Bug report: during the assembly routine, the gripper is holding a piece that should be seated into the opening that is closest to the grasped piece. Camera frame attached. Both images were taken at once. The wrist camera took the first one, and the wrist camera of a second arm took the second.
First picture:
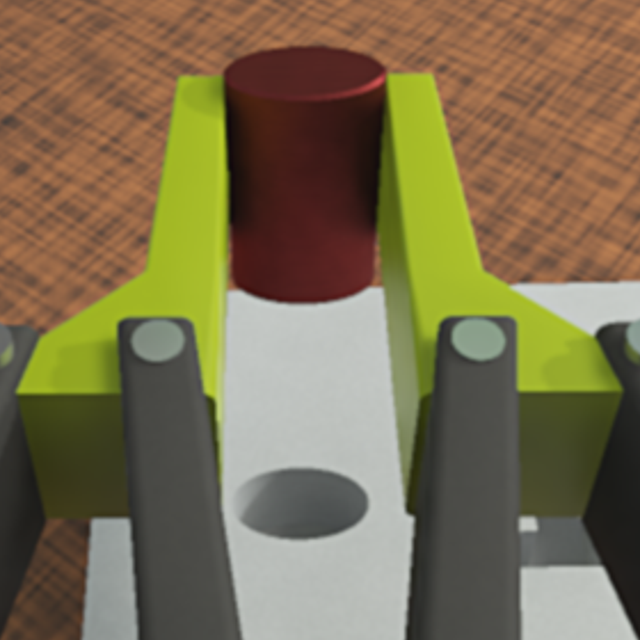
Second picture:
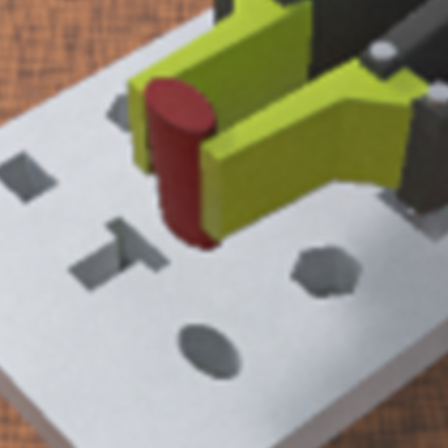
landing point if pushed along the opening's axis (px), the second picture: (198, 359)
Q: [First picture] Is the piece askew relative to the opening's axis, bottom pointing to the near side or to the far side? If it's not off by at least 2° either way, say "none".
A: near side
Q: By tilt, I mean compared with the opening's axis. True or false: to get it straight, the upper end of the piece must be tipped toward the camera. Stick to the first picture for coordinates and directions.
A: True
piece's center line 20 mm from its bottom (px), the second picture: (184, 152)
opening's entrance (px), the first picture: (300, 503)
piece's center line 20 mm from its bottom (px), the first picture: (304, 155)
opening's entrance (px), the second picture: (209, 351)
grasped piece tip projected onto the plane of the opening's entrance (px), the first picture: (298, 481)
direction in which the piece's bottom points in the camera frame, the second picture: [0.05, 0.47, 0.88]
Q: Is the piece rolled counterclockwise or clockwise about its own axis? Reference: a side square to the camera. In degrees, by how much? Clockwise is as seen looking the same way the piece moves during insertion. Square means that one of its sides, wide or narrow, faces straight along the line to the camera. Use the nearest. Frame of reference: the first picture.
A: counterclockwise, 2°
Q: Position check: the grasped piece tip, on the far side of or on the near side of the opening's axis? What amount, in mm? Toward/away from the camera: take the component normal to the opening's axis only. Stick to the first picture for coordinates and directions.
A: far side, 4 mm
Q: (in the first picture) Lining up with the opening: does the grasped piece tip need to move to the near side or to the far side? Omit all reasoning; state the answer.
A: near side
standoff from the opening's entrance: 45 mm
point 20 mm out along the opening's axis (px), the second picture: (207, 296)
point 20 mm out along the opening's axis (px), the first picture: (302, 422)
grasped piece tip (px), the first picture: (302, 278)
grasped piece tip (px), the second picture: (191, 224)
